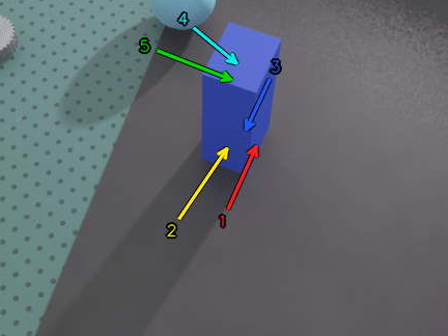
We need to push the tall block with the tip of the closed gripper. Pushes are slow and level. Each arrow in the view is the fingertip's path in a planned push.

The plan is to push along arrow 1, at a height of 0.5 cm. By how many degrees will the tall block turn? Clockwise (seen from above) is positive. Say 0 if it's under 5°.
-38
